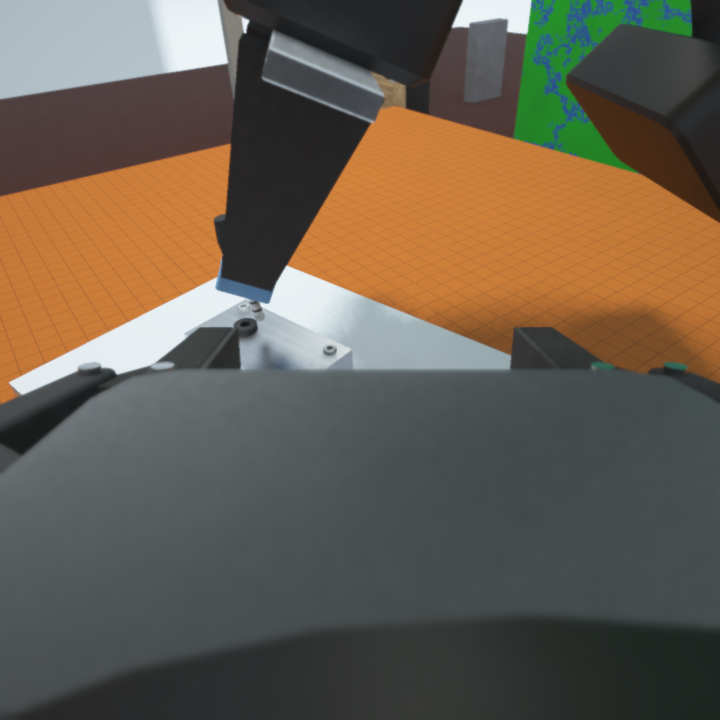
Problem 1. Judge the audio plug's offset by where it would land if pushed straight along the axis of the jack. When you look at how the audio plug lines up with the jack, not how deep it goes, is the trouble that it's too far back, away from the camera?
No

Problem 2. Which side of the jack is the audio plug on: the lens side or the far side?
the lens side

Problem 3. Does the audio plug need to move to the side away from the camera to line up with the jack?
Yes

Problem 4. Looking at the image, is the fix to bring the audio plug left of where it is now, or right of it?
The fix is to bring it left.

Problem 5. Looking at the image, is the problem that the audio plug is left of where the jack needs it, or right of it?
It's right of it.

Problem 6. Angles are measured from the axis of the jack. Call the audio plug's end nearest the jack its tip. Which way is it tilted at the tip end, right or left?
right

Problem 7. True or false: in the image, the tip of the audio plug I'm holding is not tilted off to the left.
True
